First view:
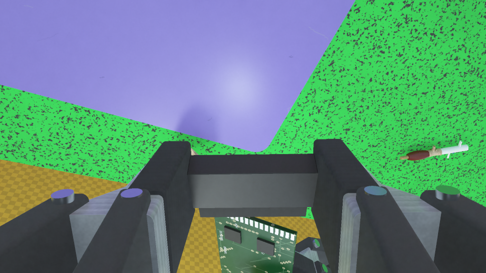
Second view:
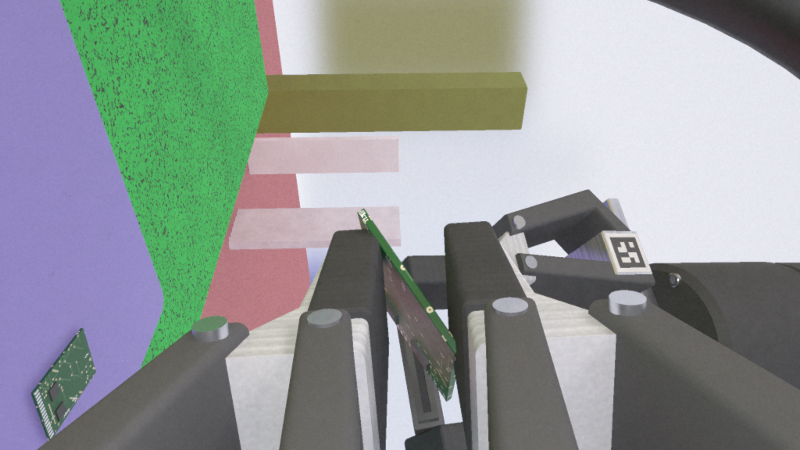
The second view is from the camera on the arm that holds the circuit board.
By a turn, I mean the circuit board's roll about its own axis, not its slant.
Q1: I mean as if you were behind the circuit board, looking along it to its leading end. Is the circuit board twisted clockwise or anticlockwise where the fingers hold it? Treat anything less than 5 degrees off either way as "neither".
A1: Anticlockwise
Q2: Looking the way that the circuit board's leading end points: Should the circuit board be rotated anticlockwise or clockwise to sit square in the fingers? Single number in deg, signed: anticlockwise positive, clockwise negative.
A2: -30
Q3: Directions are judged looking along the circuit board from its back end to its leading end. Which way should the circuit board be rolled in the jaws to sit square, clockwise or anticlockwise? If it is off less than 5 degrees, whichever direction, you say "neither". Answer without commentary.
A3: Clockwise
